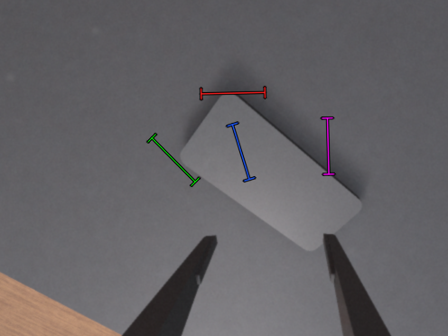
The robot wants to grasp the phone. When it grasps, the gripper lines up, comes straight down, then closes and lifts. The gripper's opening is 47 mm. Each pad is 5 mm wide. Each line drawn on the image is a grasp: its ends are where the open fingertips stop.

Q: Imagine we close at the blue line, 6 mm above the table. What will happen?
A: A finger hits the phone on the way in.
